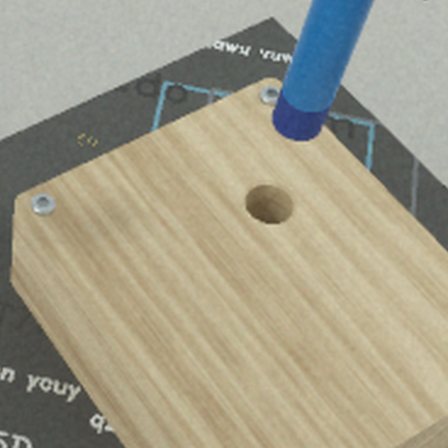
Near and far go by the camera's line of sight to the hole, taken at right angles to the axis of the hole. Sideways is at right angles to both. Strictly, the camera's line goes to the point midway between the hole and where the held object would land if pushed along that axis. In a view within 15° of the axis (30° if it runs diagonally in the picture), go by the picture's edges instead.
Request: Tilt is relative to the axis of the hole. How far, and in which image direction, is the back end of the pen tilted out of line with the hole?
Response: 2° to the right
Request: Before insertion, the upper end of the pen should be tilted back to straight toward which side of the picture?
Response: Left
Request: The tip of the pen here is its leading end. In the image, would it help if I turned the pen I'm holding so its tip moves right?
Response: Yes
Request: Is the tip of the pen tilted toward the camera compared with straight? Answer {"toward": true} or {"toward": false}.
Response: {"toward": false}
